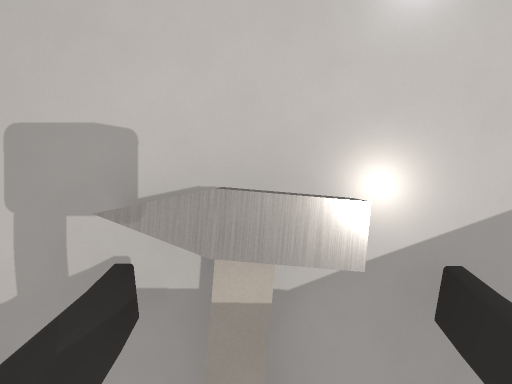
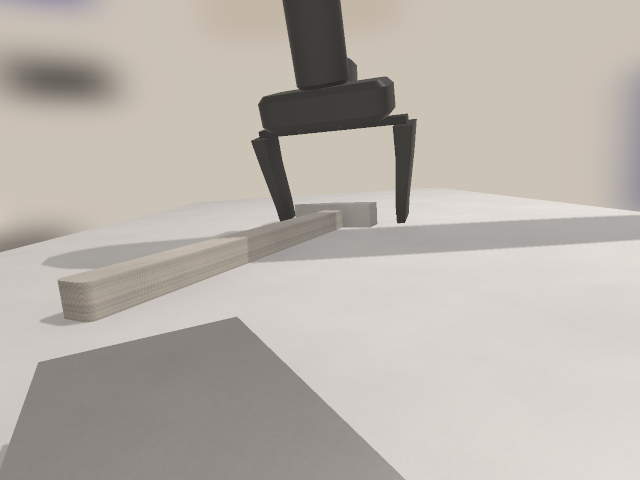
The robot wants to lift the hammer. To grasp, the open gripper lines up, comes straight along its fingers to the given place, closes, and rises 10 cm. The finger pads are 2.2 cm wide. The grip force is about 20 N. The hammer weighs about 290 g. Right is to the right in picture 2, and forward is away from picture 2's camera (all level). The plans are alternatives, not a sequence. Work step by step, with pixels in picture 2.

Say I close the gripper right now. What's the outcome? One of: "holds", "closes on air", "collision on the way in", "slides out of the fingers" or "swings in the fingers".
Open fingertips: (291, 219) and (398, 218)
Their height above the table: 1.0 cm
Way in: clear.
The fingers overlap it by 1.0 cm from their tips.
Width at the pads: 1.9 cm
Once gripped, the pads press on it head-on.
Weight: about 290 g
Center of mass: (330, 218)
The pads can hold that.
Answer: holds

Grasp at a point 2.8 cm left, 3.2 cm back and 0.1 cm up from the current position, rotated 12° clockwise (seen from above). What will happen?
Open fingertips: (264, 222) and (367, 225)
Their height above the table: 1.1 cm
Way in: clear.
The fingers overlap it by 0.9 cm from their tips.
Width at the pads: 2.3 cm
Once gripped, the pads press on it head-on.
Weight: about 290 g
Center of mass: (330, 218)
The pads can hold that.
Answer: It's held firmly, and lifts cleanly.

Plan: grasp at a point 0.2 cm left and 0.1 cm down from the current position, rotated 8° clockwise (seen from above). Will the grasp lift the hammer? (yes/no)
Open fingertips: (293, 219) and (394, 220)
Their height above the table: 0.8 cm
Way in: clear.
The fingers overlap it by 1.1 cm from their tips.
Width at the pads: 1.9 cm
Once gripped, the pads press on it head-on.
Weight: about 290 g
Center of mass: (330, 218)
The pads can hold that.
Answer: yes

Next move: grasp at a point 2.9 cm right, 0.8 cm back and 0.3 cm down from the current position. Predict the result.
Open fingertips: (321, 222) and (435, 221)
Their height above the table: 0.6 cm
Way in: a finger hits the hammer at (311, 214).
Answer: A finger hits the hammer on the way in.

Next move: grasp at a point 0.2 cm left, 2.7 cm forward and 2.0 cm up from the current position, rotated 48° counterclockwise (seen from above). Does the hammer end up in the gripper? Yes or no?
Open fingertips: (288, 199) and (382, 191)
Their height above the table: 3.0 cm
Way in: clear.
Between the pads: nothing. They close 0.5 cm short of it.
Answer: No

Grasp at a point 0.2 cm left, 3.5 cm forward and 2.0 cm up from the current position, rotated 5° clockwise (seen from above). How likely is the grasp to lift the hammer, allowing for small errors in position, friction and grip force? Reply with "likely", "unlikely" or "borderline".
Open fingertips: (292, 196) and (387, 193)
Their height above the table: 2.9 cm
Way in: clear.
Between the pads: nothing. They close 0.5 cm short of it.
Answer: unlikely

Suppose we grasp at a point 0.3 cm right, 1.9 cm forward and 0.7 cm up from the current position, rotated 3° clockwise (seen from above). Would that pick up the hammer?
Open fingertips: (297, 209) and (397, 207)
Their height above the table: 1.7 cm
Way in: a finger hits the hammer at (298, 204).
Answer: No.

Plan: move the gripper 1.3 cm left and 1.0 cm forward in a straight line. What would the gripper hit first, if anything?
Path of the gripper's tip: (342, 218) to (328, 218)
Height above the table: 1.0 cm to 1.0 cm
Nothing is in the way.
Answer: Nothing
